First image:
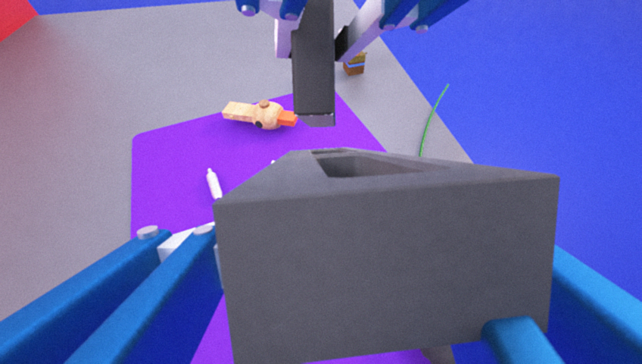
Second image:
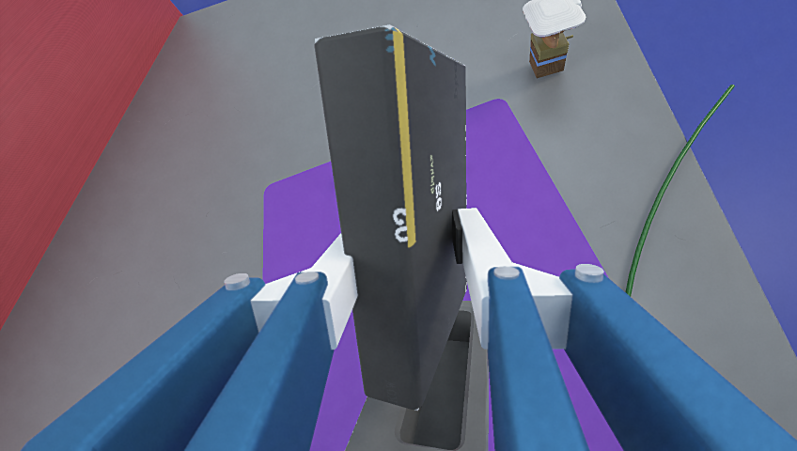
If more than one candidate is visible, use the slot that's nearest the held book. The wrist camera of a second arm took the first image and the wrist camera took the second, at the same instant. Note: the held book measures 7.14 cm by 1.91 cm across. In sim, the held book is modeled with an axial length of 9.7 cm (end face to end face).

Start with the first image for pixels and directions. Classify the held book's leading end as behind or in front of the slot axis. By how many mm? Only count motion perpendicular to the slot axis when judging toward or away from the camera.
in front, 3.9 mm
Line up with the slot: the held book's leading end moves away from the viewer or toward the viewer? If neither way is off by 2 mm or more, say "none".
away
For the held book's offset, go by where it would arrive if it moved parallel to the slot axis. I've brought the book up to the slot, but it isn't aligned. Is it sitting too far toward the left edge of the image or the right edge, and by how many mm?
The left edge, 4.4 mm
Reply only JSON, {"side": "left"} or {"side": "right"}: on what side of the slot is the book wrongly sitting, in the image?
{"side": "left"}
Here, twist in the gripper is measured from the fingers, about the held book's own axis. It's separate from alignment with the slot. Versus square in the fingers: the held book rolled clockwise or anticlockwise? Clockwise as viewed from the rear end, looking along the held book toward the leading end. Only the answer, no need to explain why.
clockwise
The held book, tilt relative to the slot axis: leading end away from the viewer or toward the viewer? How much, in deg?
toward, 2°
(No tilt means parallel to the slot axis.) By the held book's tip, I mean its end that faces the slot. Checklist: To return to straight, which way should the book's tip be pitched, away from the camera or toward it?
The tip should be pitched 2° away from the camera.
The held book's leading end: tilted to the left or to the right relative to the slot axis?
left
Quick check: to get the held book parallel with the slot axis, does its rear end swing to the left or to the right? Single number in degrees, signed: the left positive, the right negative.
+2
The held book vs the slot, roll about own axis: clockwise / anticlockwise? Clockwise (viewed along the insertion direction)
clockwise
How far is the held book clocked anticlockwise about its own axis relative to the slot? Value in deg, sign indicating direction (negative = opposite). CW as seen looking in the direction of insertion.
-7
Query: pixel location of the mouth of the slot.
[328, 150]
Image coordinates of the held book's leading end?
[319, 122]
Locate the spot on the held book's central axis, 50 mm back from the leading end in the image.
[317, 31]
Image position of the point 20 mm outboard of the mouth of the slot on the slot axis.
[326, 116]
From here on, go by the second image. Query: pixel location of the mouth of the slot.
[442, 358]
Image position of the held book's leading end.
[426, 331]
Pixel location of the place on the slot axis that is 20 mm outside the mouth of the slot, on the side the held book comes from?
[438, 318]
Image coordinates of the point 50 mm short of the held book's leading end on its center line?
[419, 209]
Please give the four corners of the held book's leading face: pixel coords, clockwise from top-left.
[431, 284], [465, 288], [417, 412], [364, 396]
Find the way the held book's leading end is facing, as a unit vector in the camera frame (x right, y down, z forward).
[0.07, 0.94, 0.33]
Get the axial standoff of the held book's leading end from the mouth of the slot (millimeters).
16.6 mm
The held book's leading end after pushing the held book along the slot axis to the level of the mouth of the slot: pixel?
[430, 364]
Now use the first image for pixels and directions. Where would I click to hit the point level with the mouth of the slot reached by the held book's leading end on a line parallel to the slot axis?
[321, 151]
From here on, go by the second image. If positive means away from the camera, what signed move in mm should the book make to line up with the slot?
+2.4 mm
